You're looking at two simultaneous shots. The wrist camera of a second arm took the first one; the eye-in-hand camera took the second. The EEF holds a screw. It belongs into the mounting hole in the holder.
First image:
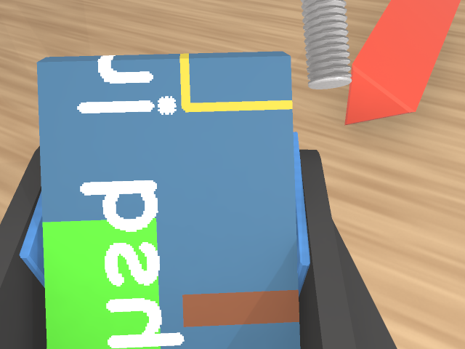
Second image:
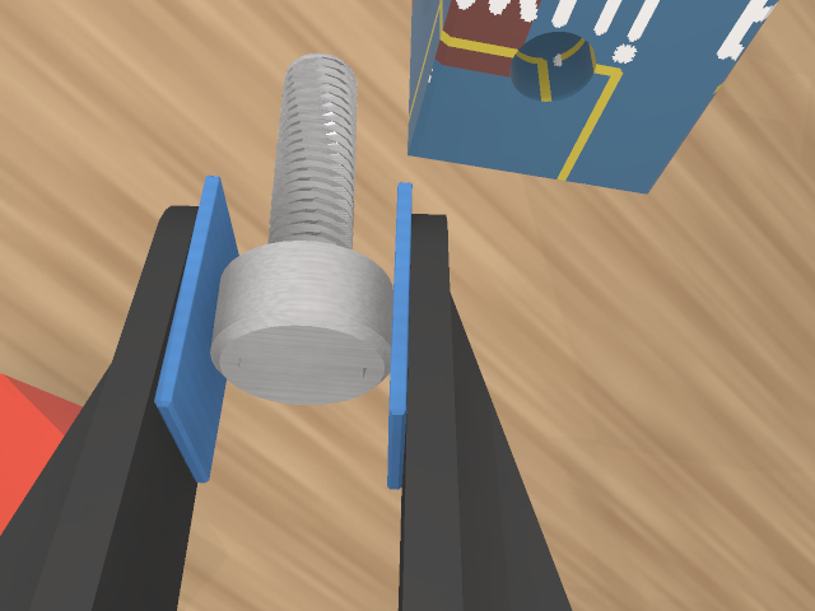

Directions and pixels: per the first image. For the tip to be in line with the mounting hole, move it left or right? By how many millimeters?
Left, 28.4 mm
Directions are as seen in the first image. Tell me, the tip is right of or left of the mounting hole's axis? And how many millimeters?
Right, 28.4 mm
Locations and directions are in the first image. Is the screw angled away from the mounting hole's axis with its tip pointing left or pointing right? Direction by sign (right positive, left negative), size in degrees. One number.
3
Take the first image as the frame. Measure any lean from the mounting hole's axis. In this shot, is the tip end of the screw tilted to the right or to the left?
It's tilted to the right.
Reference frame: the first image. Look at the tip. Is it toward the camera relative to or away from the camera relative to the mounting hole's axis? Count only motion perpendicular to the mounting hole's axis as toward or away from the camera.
Away
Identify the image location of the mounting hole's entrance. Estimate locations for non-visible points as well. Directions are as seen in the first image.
(196, 82)
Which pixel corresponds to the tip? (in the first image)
(329, 84)
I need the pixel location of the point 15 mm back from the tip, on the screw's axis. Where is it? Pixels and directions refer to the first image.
(324, 18)
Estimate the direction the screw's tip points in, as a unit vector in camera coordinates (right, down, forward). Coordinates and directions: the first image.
[0.08, 1.00, -0.01]
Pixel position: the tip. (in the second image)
(320, 81)
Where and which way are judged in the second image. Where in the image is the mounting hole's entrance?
(552, 68)
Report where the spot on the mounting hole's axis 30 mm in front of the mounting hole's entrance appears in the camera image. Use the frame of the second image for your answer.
(575, 245)
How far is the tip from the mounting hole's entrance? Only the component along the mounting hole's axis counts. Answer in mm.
0.4 mm
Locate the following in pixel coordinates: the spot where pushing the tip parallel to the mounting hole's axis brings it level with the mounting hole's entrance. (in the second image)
(321, 79)
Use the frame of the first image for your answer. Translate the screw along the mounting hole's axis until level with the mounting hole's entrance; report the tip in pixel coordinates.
(329, 86)
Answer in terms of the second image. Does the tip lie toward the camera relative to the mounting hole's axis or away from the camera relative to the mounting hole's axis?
Away
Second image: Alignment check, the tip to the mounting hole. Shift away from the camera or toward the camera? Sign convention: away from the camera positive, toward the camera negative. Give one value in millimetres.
-1.4
